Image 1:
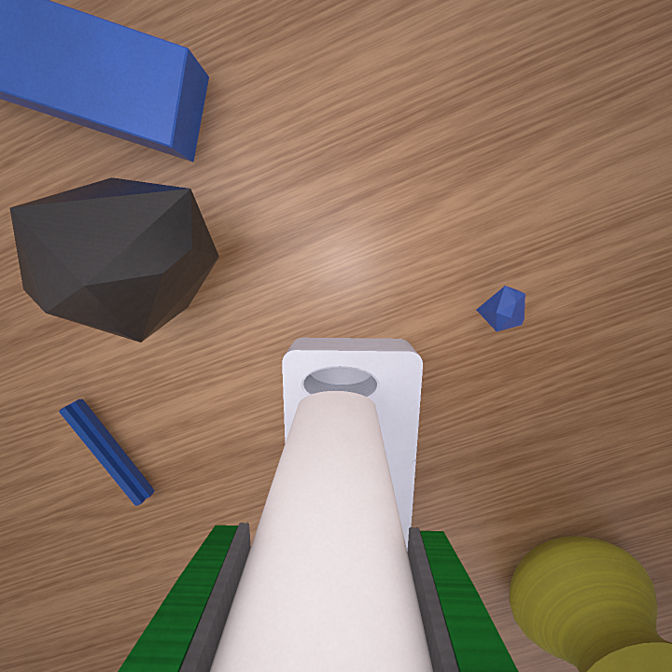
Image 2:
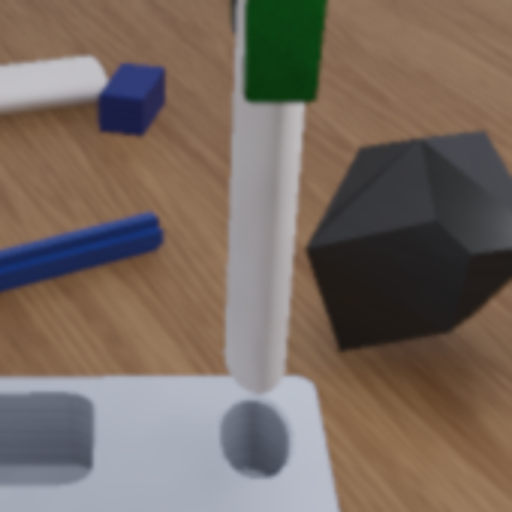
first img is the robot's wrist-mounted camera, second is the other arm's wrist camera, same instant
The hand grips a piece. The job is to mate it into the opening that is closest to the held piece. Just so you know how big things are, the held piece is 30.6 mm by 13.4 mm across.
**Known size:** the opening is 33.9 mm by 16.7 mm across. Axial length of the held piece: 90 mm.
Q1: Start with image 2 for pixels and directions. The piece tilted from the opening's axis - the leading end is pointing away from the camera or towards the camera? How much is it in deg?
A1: 0°

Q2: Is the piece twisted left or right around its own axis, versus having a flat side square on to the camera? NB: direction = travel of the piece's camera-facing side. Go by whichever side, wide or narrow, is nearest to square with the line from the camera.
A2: Right

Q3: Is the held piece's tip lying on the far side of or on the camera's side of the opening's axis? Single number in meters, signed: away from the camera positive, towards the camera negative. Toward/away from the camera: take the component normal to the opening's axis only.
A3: 0.0009
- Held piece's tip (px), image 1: (336, 406)
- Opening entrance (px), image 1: (340, 385)
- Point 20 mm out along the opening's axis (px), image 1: (339, 405)
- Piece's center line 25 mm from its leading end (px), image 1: (334, 442)
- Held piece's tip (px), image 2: (254, 357)
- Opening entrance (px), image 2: (254, 434)
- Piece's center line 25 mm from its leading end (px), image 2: (260, 252)
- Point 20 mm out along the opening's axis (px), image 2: (258, 359)
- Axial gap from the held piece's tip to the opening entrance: 0.0198 m
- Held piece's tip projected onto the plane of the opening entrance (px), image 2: (251, 432)
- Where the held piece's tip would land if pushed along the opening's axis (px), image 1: (337, 387)
